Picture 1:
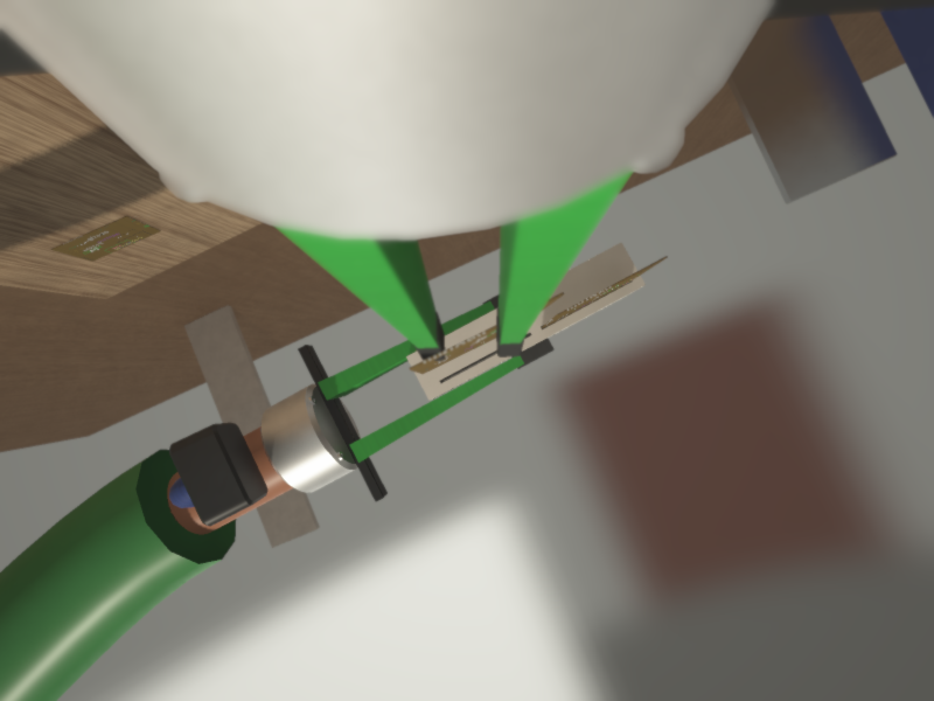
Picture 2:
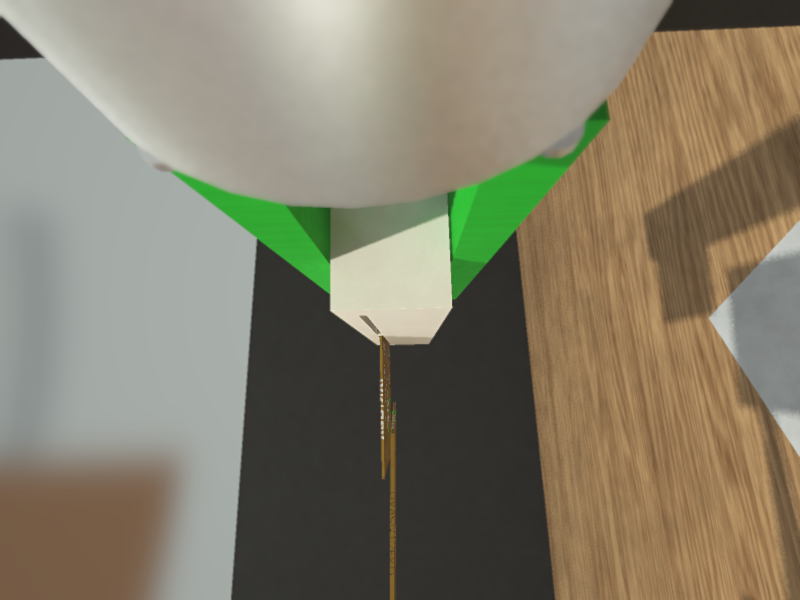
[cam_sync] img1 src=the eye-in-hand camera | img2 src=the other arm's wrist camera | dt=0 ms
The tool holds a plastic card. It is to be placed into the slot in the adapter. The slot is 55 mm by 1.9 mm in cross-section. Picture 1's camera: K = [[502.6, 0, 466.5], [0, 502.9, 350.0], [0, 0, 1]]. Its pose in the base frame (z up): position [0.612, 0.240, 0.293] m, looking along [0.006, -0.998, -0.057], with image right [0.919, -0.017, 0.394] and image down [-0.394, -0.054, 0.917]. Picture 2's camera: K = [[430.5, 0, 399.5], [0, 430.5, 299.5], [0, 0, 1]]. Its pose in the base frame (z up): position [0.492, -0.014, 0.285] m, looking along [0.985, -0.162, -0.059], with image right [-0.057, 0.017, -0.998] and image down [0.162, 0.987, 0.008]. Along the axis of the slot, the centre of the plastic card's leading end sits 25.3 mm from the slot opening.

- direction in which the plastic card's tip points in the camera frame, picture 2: [0.00, -0.99, 0.11]
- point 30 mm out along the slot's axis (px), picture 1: (486, 354)
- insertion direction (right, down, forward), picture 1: [0.02, 0.06, 1.00]
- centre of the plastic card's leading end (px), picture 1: (473, 348)
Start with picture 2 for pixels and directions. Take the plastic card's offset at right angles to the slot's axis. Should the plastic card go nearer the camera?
No
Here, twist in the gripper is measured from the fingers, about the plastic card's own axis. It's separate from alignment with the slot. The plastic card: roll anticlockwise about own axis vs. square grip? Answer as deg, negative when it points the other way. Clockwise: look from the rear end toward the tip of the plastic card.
23
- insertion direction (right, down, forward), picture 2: [-0.02, -0.99, 0.16]
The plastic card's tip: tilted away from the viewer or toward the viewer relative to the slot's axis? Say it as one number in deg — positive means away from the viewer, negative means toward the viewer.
-3
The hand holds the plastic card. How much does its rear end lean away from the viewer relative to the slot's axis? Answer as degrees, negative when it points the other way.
3
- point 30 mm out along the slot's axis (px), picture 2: (374, 429)
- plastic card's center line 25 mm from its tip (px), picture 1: (476, 344)
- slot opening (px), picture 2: (372, 327)
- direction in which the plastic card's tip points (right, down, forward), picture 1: [-0.04, 0.06, 1.00]
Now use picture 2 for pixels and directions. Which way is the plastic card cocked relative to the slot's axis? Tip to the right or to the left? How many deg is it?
1° right
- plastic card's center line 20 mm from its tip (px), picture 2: (393, 487)
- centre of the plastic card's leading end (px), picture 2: (394, 414)
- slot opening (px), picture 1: (485, 357)
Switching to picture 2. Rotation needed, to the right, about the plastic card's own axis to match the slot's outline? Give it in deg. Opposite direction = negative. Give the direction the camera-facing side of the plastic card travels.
-2
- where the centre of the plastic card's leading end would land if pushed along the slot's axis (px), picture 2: (392, 325)
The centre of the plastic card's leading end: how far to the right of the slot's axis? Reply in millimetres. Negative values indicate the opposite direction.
5.7
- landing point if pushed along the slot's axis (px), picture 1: (473, 351)
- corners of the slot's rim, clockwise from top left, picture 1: (440, 380), (529, 332), (531, 335), (441, 383)
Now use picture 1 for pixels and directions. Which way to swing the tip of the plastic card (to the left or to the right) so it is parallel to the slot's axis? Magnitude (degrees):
3° right
